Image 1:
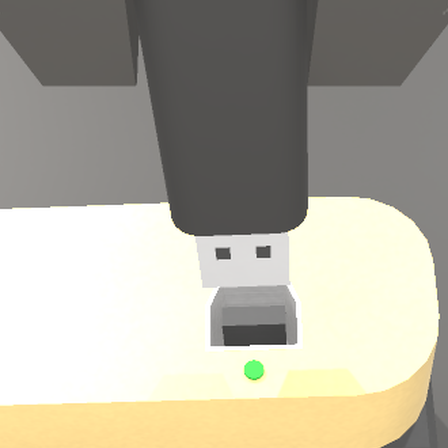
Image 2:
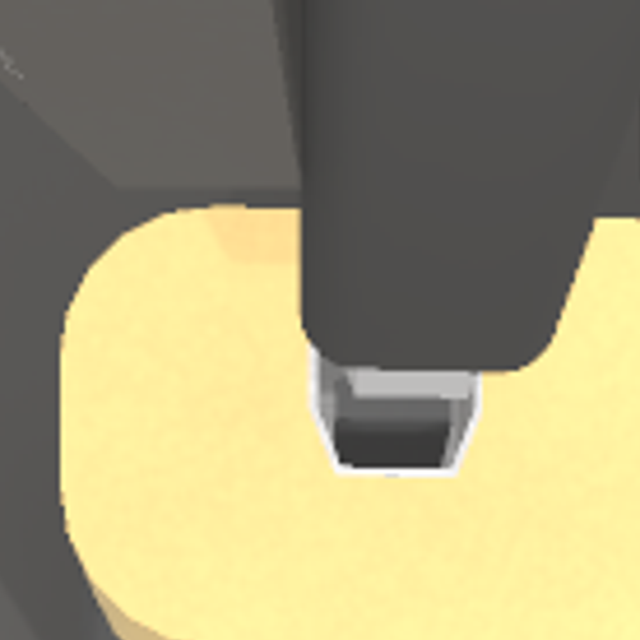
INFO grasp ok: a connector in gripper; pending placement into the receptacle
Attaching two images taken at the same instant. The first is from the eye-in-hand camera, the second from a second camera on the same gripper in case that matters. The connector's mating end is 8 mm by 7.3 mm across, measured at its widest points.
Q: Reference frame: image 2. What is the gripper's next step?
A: It's lined up and straight, so slide it straight in.
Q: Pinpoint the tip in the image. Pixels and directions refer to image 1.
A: (246, 254)
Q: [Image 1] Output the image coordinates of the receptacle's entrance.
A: (253, 311)
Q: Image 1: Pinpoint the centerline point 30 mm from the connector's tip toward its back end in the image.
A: (225, 17)
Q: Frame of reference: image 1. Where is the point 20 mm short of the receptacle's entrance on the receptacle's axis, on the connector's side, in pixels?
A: (243, 189)
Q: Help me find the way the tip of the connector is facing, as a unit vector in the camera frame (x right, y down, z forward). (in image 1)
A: [0.07, 0.51, 0.86]
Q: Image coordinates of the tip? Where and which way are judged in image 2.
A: (411, 323)
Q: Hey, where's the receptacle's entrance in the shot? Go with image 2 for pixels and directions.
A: (396, 394)
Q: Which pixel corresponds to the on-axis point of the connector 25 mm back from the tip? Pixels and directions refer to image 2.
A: (452, 72)
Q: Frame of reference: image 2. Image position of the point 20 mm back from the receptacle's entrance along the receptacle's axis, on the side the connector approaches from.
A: (418, 244)
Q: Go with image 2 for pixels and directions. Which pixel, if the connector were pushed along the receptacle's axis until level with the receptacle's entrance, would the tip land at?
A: (400, 393)
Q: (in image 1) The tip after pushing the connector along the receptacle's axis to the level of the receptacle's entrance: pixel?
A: (250, 312)
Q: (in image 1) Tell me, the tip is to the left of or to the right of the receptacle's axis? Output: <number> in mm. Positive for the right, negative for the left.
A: -0.3
